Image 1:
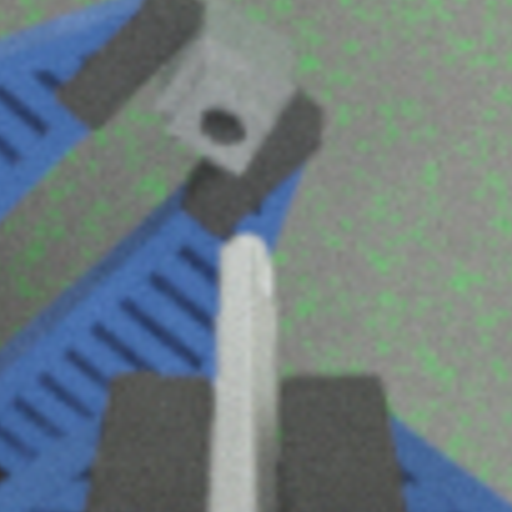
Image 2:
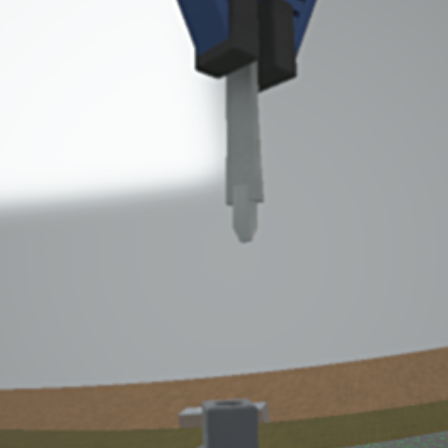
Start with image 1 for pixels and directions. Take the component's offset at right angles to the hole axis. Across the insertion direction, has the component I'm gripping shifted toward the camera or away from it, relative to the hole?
It has shifted away from the camera.

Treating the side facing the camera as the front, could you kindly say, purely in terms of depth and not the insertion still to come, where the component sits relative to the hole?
Behind it

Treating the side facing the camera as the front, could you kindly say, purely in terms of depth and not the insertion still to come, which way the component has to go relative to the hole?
Toward the front

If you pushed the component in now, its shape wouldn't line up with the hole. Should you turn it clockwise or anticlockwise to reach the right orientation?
Turn it anticlockwise.

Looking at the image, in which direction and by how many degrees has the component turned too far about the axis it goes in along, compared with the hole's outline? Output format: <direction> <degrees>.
clockwise 41

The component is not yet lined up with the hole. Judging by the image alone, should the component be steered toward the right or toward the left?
Toward the left

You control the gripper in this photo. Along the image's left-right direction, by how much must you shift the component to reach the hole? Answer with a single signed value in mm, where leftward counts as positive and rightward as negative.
+3 mm

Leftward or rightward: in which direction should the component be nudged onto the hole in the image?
Leftward

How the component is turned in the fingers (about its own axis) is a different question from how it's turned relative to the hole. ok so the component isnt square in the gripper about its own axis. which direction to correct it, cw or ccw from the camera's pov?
cw
